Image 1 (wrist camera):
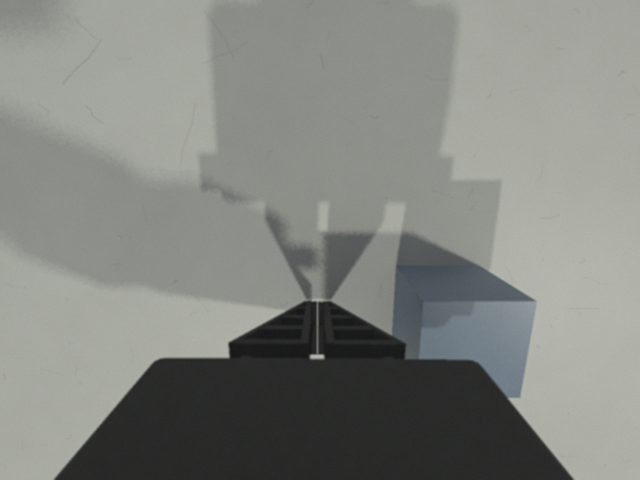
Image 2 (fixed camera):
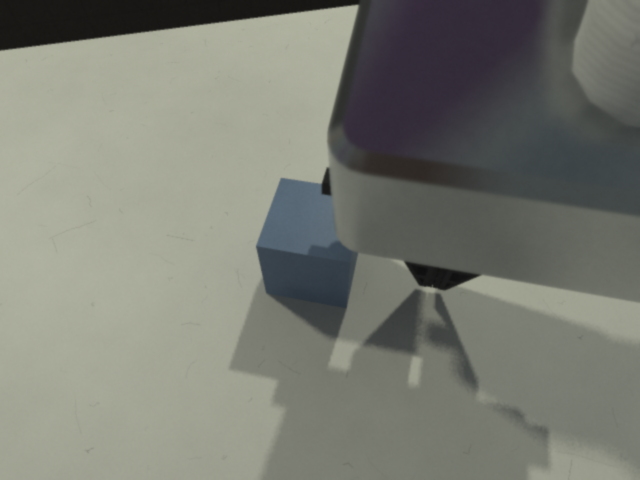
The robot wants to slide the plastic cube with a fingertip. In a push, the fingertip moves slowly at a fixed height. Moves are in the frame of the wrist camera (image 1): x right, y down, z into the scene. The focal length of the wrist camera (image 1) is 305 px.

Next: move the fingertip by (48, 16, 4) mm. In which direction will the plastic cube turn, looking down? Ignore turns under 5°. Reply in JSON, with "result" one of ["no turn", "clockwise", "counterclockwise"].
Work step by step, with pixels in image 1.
The push goes from (317, 315) to (434, 351).
In image 1, it goes mostly right.
The center of mass is at (450, 324). Projected to the push's height, it's at (442, 314).
The push's line passes below the center of mass.
Pushing right, below the center of mass, turns it counterclockwise.
Answer: {"result": "counterclockwise"}

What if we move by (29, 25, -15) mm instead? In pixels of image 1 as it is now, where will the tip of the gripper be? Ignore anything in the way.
(401, 397)

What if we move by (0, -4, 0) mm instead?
(317, 304)
